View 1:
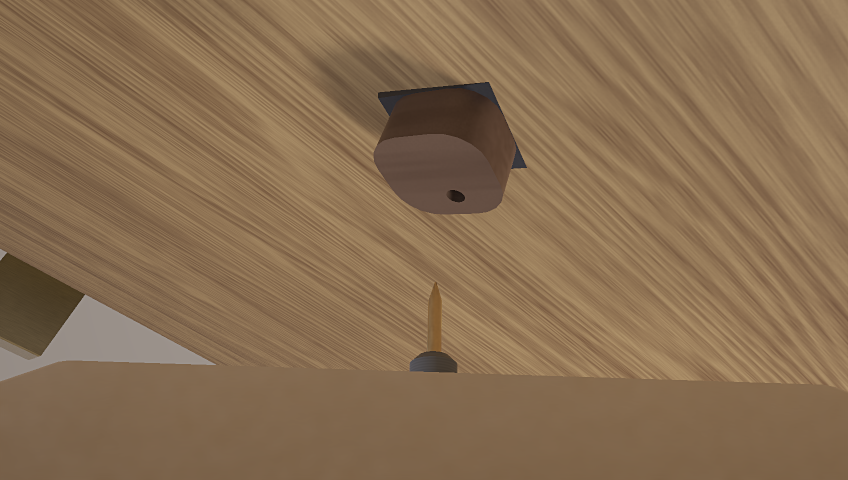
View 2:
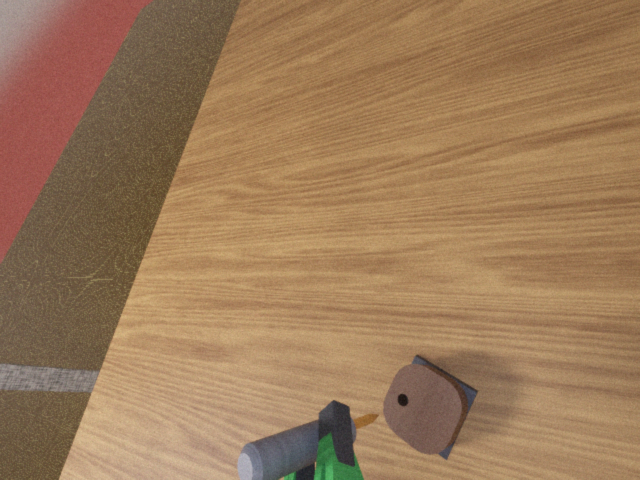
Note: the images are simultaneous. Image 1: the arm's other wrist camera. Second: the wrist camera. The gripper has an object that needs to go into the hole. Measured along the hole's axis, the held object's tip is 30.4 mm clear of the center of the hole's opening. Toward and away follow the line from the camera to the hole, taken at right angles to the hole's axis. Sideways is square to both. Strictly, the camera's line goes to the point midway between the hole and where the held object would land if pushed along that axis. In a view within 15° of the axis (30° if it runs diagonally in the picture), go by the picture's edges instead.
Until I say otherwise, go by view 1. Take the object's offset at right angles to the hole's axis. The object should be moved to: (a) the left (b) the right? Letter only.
a

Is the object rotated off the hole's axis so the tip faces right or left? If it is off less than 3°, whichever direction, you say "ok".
left

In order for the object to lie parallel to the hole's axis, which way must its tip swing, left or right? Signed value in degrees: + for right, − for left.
15
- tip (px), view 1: [435, 282]
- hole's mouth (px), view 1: [455, 196]
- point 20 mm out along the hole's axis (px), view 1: [436, 253]
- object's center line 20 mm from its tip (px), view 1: [433, 355]
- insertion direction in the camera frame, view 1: [0.29, -0.81, 0.51]
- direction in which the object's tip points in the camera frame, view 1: [0.03, -0.85, 0.53]
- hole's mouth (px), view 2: [402, 400]
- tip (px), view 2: [378, 415]
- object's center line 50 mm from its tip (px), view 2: [287, 451]
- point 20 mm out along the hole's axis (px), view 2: [388, 402]
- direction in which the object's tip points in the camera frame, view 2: [0.70, 0.16, 0.70]
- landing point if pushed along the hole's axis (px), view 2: [402, 409]
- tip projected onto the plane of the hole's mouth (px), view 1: [465, 192]

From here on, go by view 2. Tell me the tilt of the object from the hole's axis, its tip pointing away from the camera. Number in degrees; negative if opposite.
-14

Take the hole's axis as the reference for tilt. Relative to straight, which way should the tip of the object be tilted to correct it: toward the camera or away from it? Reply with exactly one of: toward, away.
away
